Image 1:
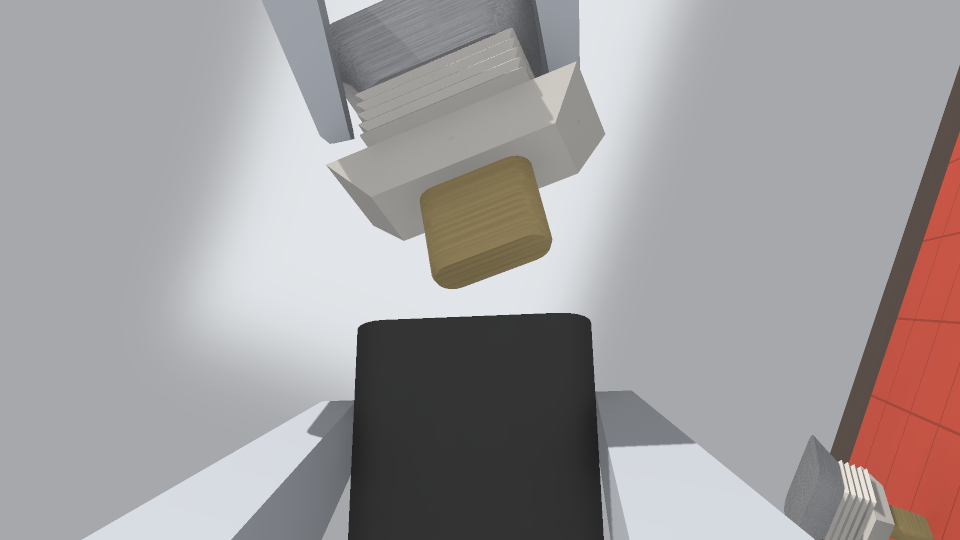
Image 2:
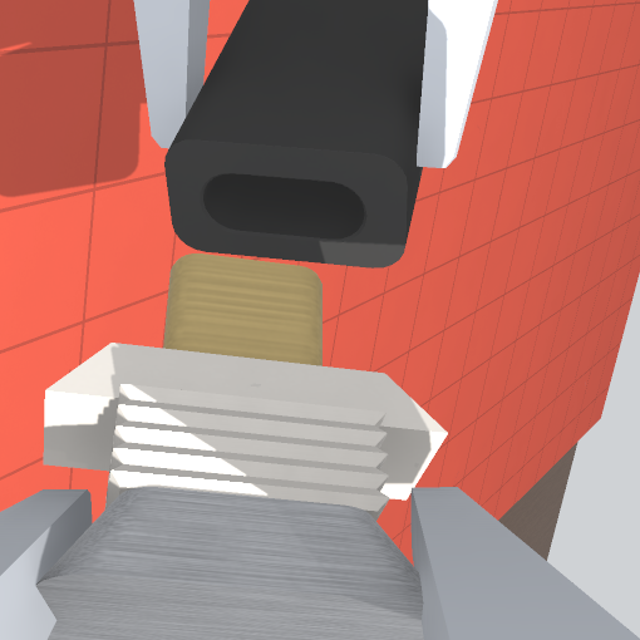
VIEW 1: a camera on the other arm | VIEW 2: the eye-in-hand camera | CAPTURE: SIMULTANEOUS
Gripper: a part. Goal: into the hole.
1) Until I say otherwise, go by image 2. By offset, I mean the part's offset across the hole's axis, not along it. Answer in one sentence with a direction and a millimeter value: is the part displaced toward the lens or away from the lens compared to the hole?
It is displaced 2.5 mm away from the lens.
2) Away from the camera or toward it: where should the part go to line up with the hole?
Toward it
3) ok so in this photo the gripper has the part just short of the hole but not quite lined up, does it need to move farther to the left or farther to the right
farther to the right
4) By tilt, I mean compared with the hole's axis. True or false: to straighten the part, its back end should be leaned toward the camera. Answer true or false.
true
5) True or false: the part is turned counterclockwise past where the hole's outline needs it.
False
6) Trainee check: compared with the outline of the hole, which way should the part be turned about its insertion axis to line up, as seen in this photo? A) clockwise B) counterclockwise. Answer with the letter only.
B
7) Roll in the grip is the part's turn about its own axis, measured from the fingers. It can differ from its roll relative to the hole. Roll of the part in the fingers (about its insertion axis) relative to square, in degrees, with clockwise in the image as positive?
14°
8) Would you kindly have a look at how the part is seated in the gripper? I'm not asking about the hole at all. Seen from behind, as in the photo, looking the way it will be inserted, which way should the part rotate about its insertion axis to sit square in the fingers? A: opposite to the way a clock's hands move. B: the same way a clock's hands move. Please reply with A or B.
A
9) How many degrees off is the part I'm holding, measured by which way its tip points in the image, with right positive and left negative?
-15°
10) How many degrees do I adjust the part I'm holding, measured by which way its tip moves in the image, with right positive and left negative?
15°
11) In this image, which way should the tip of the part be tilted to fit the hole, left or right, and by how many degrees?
Right, 15 degrees
